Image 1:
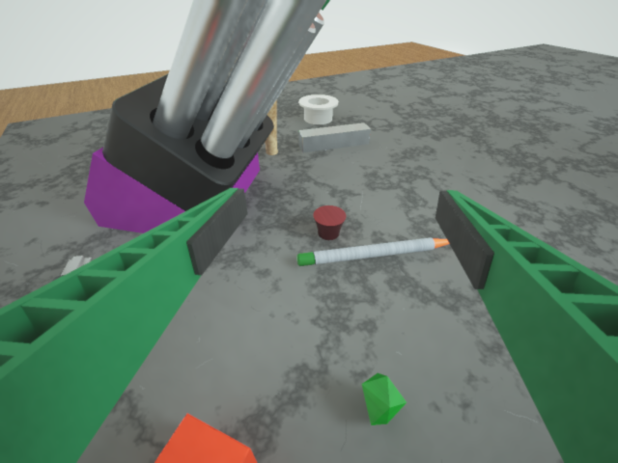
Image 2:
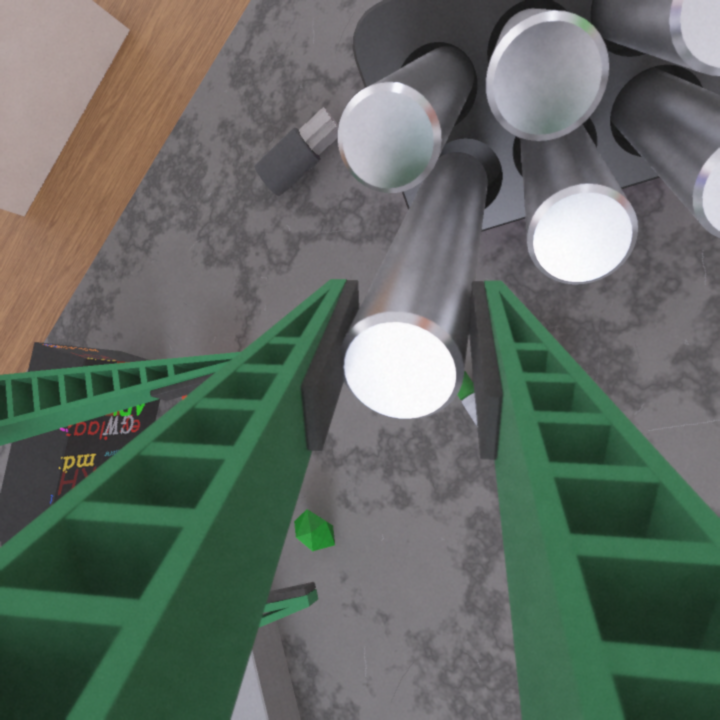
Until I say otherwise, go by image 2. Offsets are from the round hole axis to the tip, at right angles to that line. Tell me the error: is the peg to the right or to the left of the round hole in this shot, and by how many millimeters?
To the left, 1.8 millimeters
